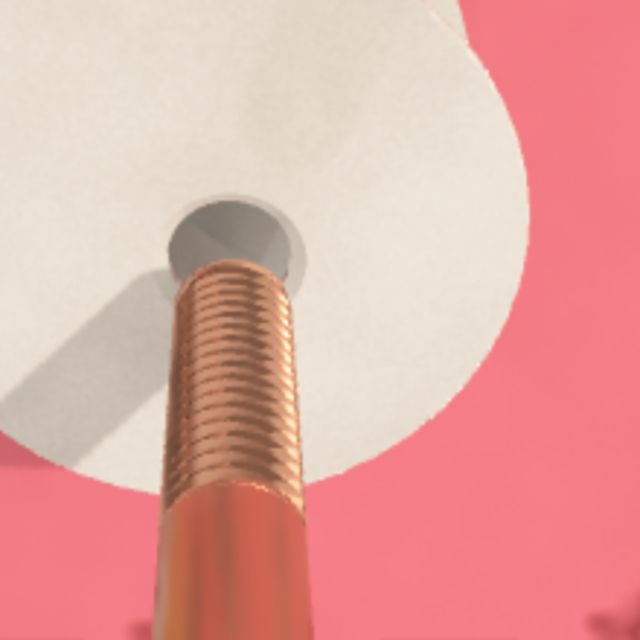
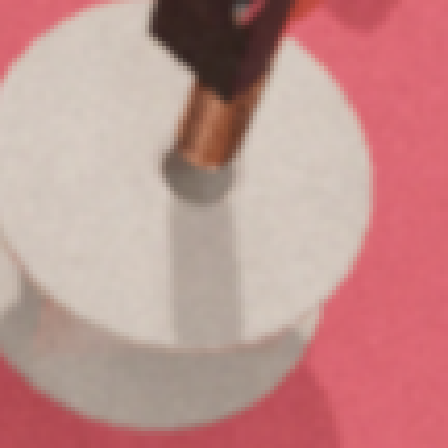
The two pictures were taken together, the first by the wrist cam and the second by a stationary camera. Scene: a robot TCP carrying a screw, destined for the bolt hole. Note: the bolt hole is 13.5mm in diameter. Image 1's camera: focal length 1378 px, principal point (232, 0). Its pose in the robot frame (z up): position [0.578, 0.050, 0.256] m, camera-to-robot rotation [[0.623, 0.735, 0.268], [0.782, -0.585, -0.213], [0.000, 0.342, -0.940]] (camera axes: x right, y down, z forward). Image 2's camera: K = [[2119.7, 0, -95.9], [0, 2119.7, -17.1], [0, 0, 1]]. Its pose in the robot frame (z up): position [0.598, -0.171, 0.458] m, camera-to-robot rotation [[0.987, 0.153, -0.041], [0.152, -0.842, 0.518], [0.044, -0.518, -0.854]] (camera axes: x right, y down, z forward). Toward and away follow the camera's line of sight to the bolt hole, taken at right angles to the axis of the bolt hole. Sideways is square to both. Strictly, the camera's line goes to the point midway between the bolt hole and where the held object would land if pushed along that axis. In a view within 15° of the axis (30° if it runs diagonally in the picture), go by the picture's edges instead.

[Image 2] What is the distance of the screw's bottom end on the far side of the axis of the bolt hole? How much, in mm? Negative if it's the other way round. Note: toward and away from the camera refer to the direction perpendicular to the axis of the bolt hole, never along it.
0.5
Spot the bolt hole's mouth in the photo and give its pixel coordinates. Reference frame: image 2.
(199, 167)
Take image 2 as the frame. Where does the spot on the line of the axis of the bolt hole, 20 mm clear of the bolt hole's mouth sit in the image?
(219, 114)
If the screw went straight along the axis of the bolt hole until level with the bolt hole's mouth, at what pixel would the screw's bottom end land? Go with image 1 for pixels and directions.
(232, 258)
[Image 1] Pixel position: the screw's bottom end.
(232, 308)
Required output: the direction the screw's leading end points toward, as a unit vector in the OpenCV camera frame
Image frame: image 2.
[-0.04, 0.52, 0.85]
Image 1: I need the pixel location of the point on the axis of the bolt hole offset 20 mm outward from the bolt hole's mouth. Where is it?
(229, 373)
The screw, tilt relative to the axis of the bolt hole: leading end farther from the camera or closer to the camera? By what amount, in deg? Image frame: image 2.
0°
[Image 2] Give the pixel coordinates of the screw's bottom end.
(208, 139)
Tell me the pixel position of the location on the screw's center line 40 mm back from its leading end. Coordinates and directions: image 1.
(232, 610)
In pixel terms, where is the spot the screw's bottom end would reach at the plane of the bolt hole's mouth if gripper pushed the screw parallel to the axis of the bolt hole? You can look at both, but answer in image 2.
(199, 164)
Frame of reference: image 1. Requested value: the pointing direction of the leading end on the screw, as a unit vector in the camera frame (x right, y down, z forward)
[0.00, -0.34, 0.94]
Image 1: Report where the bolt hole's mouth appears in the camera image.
(229, 262)
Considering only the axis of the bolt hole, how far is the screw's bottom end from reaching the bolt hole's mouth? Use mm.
9.7 mm
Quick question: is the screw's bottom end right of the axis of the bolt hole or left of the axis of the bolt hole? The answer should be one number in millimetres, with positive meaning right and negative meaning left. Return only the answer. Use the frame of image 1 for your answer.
0.3
